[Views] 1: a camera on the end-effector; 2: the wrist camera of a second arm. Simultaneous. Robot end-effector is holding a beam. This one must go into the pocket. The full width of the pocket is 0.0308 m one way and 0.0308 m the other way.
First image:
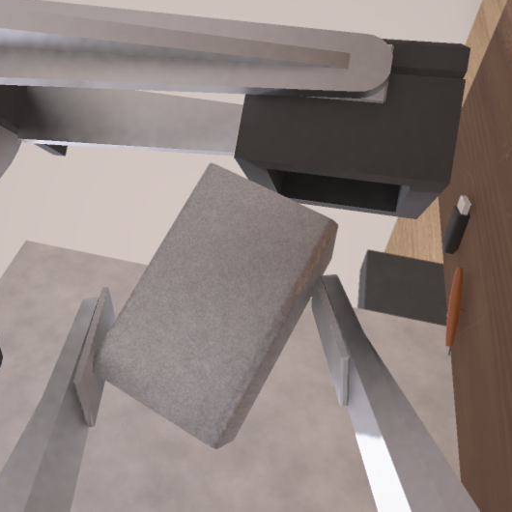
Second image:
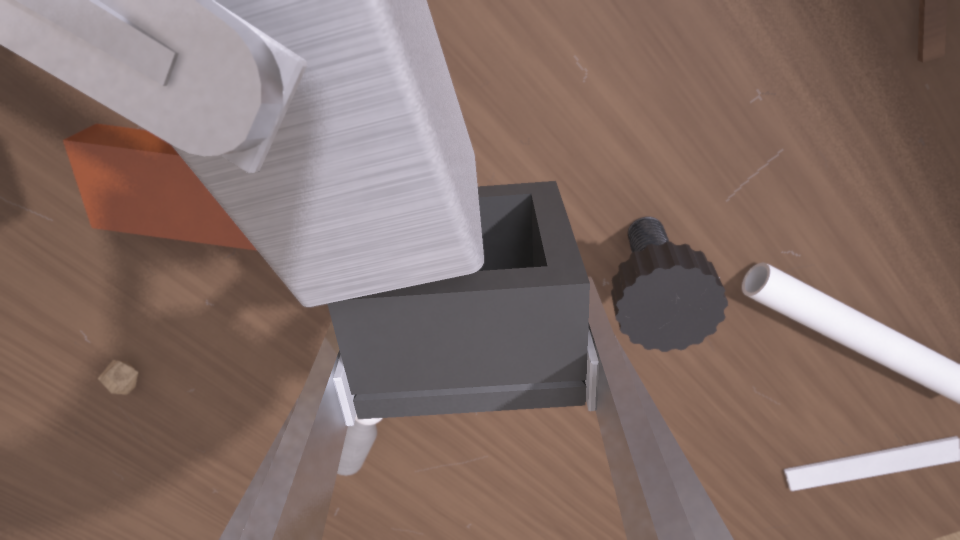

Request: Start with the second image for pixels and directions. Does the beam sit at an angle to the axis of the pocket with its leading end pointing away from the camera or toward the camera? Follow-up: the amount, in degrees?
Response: 17° away

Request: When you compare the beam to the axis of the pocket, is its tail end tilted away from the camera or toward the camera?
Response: toward

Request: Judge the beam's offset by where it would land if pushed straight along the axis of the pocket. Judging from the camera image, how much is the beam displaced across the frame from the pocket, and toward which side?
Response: 11.8 mm toward the left

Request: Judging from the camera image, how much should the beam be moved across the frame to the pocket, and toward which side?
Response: 11.8 mm toward the right

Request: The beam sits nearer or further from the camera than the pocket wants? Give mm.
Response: Nearer, 11.1 mm.

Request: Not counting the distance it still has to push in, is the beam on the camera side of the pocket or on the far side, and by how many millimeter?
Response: On the camera side, 11.1 mm.

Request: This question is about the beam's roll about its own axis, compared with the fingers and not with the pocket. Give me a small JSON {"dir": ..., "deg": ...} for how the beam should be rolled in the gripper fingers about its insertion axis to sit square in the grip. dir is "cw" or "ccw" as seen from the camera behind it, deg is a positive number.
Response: {"dir": "cw", "deg": 6}

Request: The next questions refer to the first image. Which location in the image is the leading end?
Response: (274, 214)

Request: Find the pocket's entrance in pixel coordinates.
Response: (336, 192)

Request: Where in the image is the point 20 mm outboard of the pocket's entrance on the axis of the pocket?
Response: (322, 273)

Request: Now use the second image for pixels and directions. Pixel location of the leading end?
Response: (393, 221)

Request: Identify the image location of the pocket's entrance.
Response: (459, 231)

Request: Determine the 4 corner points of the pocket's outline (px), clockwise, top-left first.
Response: (391, 203), (531, 193), (547, 266), (369, 278)

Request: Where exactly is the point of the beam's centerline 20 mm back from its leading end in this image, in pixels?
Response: (343, 124)

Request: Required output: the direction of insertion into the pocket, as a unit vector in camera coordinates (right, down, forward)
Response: [0.07, 0.85, 0.52]

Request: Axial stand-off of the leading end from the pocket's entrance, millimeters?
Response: 9.1 mm

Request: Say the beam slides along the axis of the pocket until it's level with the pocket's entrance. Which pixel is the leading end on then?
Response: (400, 267)

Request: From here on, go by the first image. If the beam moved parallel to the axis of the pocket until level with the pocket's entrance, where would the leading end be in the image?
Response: (281, 175)

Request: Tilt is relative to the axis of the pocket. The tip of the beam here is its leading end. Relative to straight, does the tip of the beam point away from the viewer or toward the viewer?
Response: away

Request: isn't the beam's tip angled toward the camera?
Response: no
